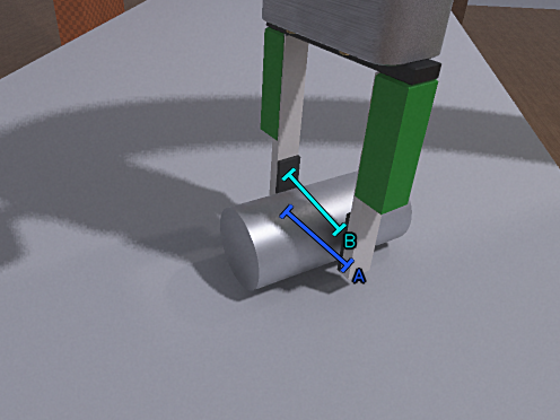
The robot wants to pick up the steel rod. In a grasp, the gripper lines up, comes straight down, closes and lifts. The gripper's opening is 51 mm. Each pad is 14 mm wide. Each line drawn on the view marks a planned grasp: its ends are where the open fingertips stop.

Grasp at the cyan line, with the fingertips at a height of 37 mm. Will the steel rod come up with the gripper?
No
